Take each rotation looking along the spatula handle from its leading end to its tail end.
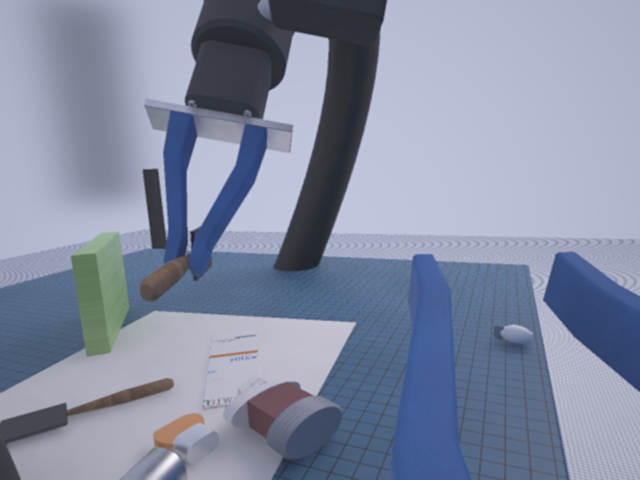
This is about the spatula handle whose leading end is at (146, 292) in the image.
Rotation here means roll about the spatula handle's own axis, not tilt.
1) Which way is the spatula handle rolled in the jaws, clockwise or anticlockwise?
anticlockwise
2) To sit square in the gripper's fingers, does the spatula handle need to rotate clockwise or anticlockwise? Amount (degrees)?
clockwise, 10 deg
